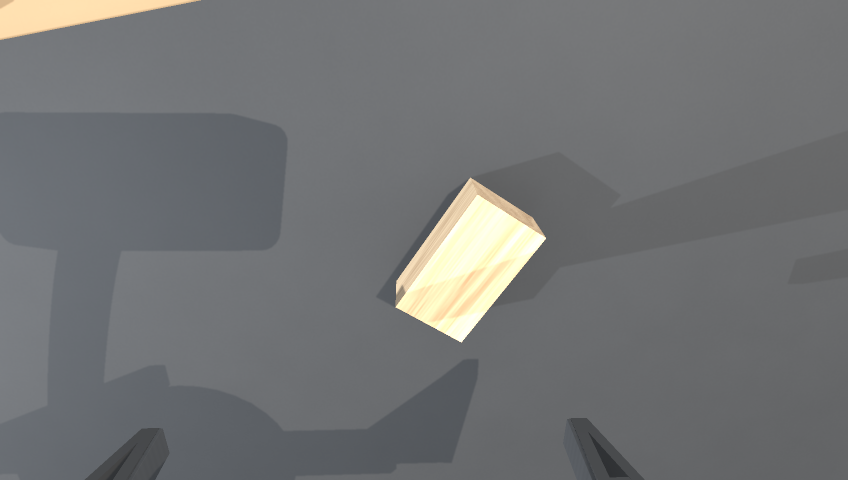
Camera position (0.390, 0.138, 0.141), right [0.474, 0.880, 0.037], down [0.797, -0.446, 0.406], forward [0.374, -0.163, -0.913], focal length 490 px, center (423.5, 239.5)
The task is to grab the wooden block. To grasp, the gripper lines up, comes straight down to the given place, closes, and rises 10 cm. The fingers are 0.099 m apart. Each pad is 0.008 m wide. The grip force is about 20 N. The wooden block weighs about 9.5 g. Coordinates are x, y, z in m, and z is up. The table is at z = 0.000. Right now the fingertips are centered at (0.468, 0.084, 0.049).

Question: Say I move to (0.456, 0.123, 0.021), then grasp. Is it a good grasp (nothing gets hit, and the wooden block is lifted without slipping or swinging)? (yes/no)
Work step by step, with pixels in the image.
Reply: Open fingertips: (295, 280) and (649, 275)
Their height above the table: 0.021 m
Way in: clear.
Between the pads: nothing. They close 0.005 m short of it.
Answer: no

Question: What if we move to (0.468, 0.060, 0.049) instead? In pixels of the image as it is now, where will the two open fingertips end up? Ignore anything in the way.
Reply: (95, 476) and (482, 466)
